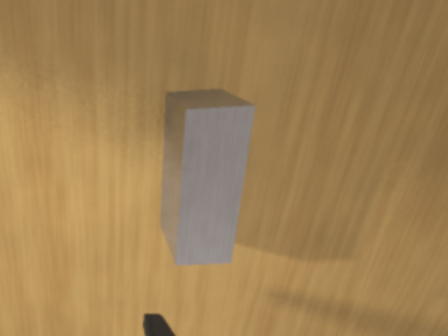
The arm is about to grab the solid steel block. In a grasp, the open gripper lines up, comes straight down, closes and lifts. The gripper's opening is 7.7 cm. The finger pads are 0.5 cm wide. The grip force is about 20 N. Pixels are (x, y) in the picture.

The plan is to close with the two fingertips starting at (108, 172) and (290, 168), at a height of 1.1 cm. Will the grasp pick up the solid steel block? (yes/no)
yes
